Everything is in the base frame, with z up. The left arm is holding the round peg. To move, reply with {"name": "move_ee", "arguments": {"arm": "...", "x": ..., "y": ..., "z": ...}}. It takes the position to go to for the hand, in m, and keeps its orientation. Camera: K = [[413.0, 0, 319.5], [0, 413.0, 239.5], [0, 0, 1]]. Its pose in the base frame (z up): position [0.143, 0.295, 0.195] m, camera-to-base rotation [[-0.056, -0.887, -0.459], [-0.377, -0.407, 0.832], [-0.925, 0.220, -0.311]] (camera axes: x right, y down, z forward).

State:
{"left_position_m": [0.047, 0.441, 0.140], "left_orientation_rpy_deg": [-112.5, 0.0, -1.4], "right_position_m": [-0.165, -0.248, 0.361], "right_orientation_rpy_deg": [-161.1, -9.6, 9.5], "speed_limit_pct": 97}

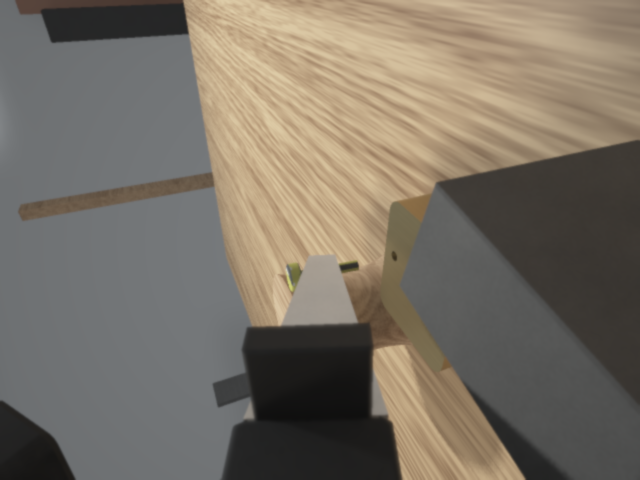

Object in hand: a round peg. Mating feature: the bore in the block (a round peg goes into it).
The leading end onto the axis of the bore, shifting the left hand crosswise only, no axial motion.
{"name": "move_ee", "arguments": {"arm": "left", "x": 0.046, "y": 0.441, "z": 0.140}}
